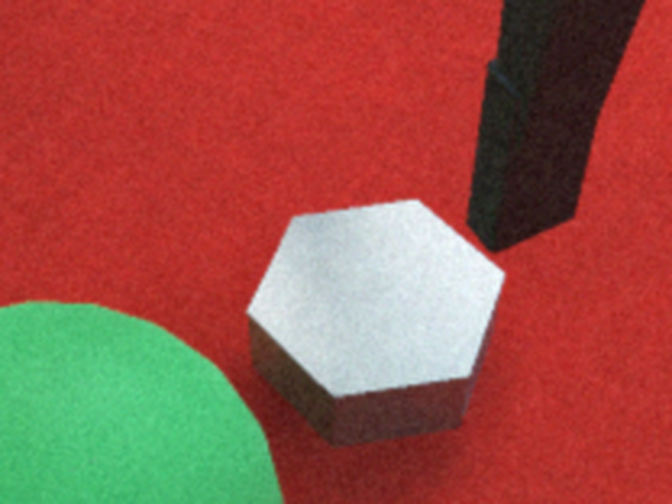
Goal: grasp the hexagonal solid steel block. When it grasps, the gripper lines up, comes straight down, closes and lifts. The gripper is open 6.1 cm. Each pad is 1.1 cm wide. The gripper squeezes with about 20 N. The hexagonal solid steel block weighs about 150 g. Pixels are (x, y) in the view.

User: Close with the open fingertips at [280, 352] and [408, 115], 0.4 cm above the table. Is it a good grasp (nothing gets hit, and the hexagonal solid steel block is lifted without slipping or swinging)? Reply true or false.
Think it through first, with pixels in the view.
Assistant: Way in: a finger hits the hexagonal solid steel block at [313, 332].
Answer: false
